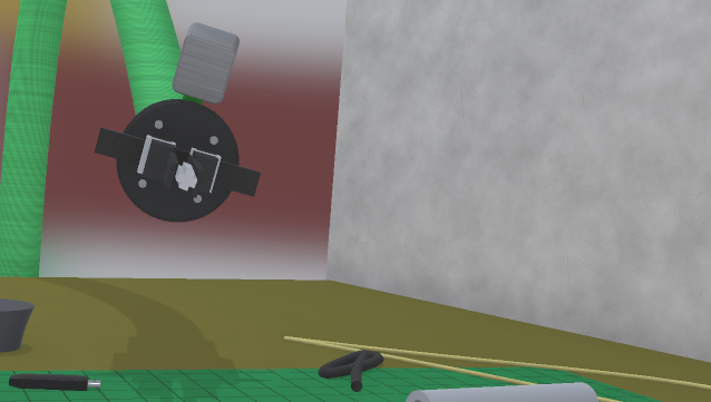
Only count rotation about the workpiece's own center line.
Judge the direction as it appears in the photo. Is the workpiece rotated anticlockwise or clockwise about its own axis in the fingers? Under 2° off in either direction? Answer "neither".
Clockwise
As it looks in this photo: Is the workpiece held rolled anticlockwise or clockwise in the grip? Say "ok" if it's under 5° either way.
Clockwise
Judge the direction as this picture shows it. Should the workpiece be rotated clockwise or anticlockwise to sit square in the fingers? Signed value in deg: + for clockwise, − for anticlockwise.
-8
